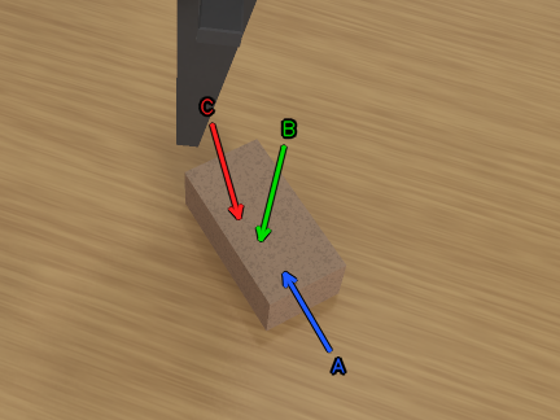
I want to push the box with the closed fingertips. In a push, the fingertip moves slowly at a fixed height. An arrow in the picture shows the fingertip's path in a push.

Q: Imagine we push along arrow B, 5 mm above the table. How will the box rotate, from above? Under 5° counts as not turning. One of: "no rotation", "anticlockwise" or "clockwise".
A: anticlockwise
